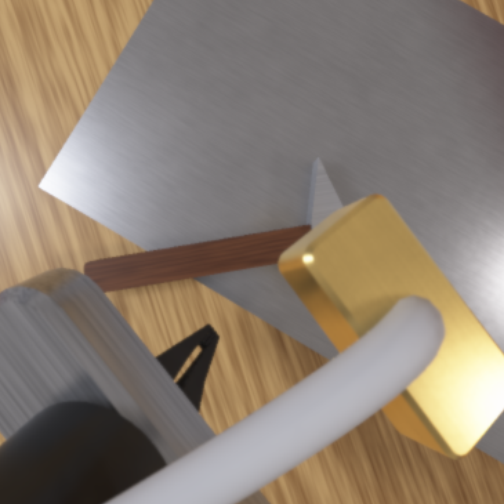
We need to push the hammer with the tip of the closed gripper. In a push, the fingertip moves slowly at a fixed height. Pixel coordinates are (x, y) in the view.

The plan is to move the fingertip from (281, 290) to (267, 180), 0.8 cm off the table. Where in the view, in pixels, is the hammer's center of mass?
(317, 244)

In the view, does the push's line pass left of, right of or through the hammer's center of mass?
Left of it

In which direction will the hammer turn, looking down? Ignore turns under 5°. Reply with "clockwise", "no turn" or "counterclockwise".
clockwise
